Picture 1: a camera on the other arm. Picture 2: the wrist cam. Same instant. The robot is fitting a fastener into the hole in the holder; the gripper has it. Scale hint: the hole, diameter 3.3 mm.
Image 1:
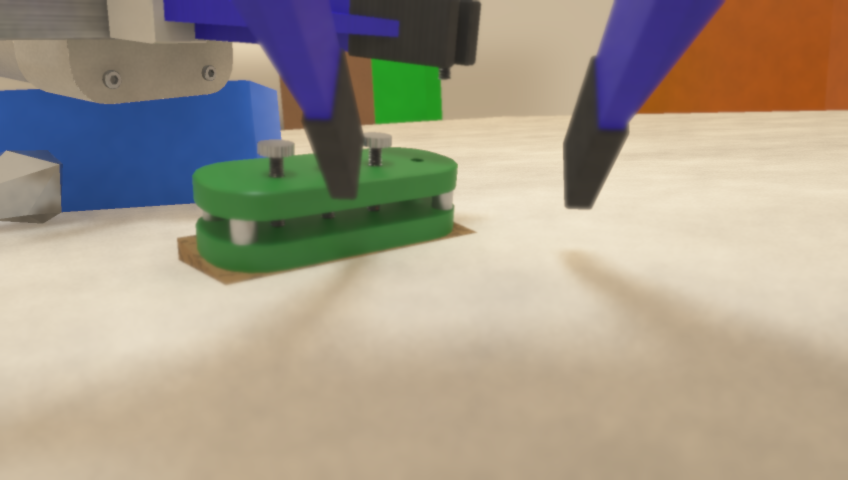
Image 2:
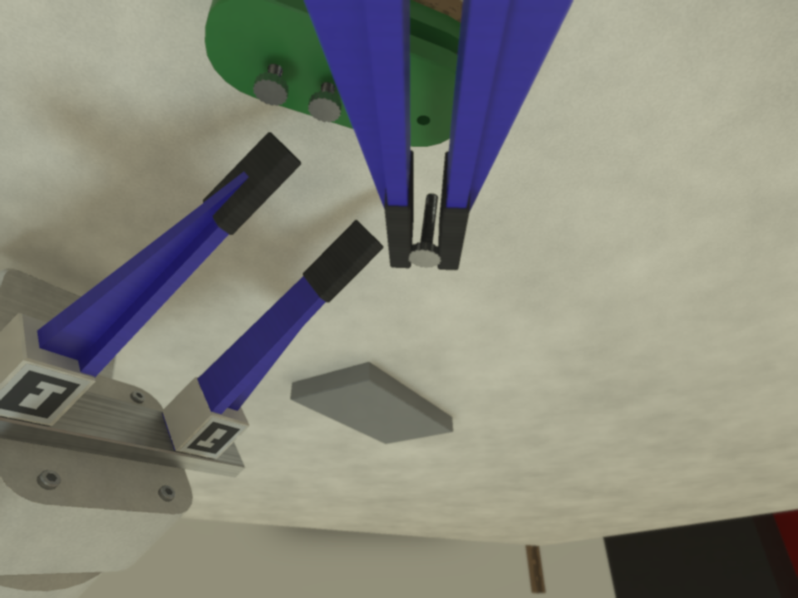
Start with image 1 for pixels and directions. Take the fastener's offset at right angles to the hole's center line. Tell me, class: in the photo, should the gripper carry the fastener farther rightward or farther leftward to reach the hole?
It should carry it farther leftward.

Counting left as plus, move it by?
5.2 mm
